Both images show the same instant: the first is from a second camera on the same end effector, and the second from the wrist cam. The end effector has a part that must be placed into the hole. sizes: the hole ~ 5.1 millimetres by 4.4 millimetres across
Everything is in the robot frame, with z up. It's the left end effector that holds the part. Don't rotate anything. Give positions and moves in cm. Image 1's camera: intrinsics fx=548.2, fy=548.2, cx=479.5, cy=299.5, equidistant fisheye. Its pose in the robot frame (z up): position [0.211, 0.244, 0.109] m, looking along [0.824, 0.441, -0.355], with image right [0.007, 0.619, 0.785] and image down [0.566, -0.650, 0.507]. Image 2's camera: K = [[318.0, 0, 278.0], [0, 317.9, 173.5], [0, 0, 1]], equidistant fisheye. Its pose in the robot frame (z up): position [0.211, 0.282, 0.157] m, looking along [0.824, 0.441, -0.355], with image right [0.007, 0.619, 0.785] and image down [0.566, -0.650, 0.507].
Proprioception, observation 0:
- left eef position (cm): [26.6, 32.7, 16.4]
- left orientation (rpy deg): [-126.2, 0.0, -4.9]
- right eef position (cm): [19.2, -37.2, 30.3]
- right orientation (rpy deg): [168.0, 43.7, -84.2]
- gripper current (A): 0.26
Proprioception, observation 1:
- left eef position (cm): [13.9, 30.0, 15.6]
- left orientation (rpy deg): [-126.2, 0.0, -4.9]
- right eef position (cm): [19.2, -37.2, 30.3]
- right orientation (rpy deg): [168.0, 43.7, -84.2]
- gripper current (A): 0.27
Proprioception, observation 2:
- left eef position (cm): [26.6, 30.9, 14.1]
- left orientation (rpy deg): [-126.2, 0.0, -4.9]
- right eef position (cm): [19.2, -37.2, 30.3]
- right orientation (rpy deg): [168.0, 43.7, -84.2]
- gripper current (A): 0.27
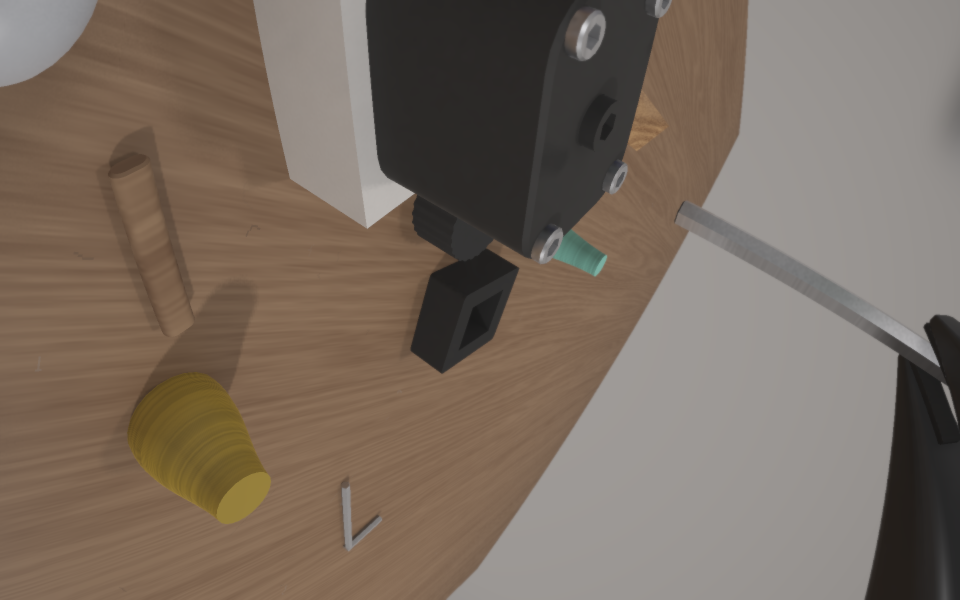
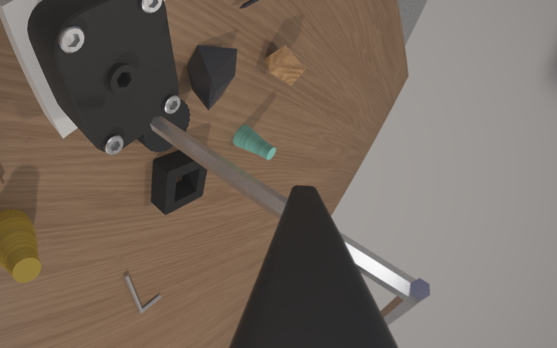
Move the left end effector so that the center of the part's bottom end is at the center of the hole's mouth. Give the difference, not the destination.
[-0.7, 0.2, -1.5]

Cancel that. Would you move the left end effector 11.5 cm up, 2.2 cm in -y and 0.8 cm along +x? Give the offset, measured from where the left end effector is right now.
[0.8, -2.2, 11.5]
